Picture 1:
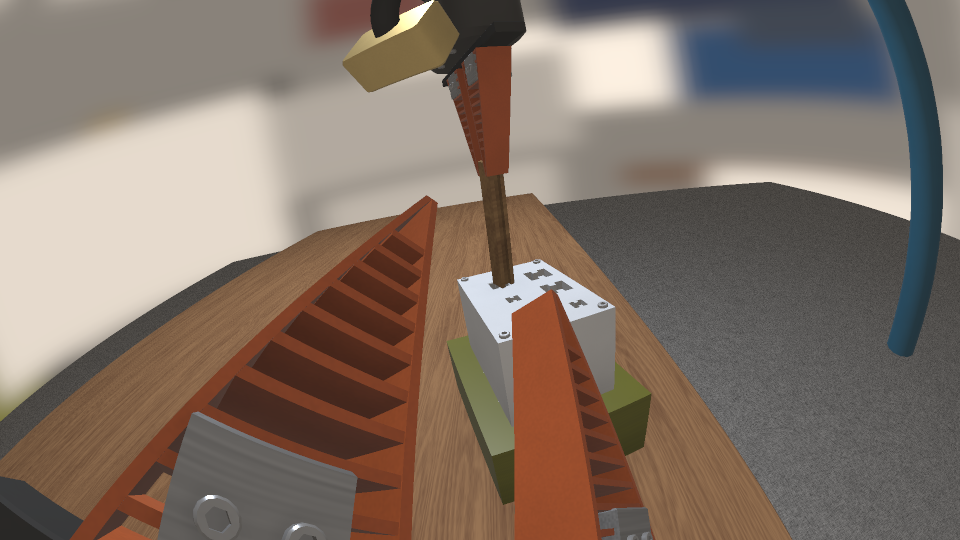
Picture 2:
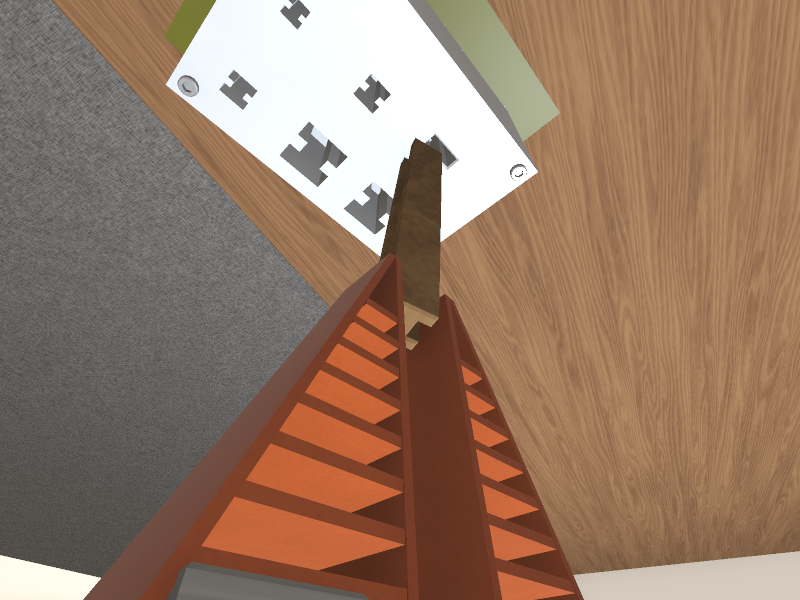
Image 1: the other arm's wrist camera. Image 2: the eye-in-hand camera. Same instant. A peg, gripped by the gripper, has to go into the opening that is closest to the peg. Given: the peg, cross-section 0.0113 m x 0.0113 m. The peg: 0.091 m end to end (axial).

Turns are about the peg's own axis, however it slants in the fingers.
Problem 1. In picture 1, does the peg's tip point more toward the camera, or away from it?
away

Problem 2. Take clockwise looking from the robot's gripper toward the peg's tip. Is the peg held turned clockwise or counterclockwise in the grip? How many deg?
16° counterclockwise

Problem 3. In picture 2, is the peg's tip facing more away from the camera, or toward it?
away
